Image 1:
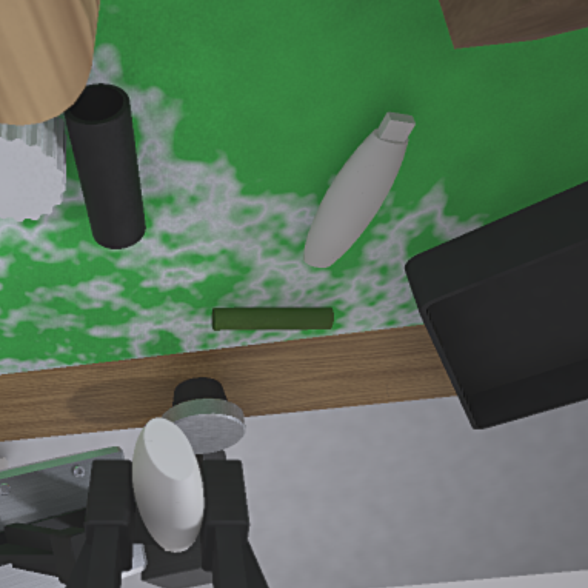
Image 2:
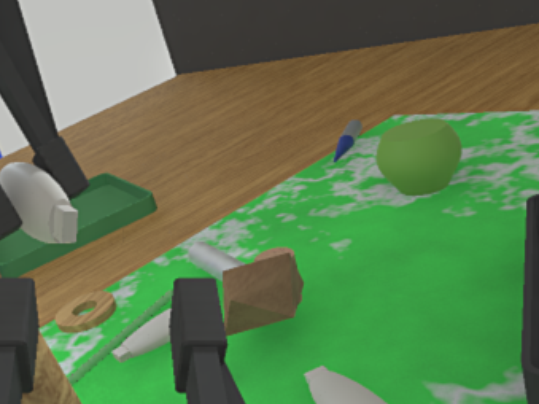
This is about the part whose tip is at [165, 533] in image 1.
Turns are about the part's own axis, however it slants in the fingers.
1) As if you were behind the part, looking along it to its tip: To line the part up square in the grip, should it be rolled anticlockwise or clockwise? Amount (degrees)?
Clockwise, 28°
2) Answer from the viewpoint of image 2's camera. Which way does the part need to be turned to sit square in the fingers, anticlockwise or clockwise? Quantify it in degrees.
Anticlockwise, 28°
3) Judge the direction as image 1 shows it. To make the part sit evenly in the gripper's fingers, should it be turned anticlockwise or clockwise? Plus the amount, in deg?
Clockwise, 28°
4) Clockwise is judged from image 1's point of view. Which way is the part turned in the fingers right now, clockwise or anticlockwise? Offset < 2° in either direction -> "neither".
Anticlockwise
